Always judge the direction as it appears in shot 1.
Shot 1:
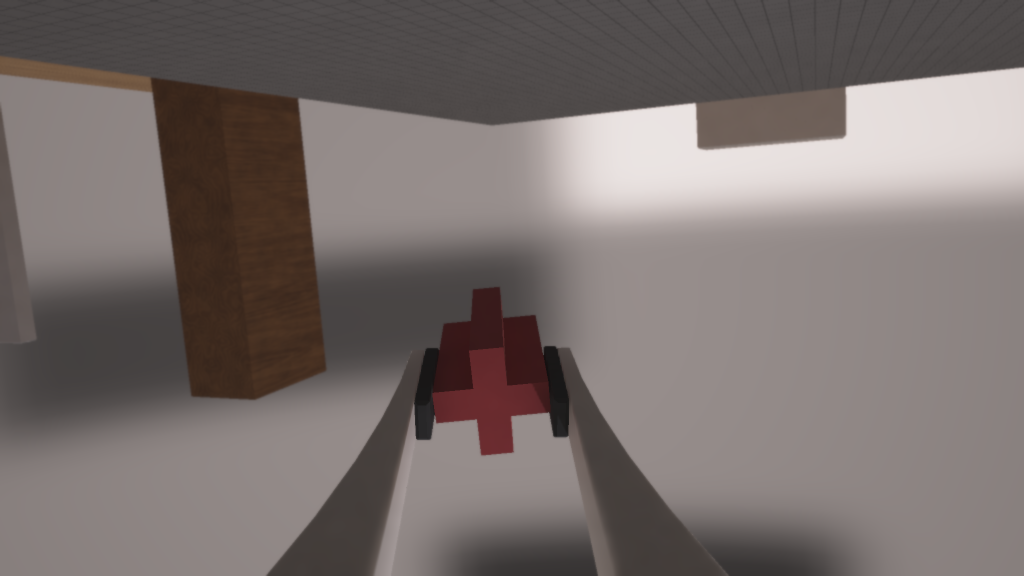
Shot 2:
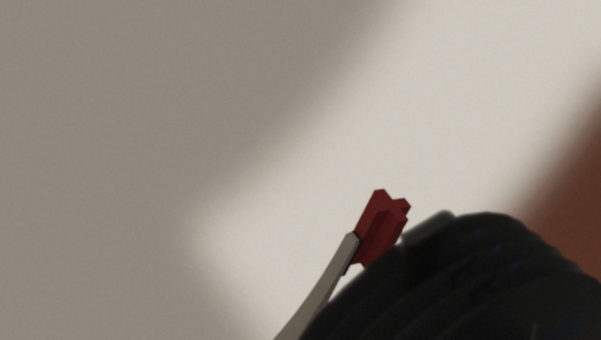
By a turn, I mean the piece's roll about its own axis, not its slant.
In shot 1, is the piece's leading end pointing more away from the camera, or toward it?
away
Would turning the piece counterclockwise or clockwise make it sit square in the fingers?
clockwise
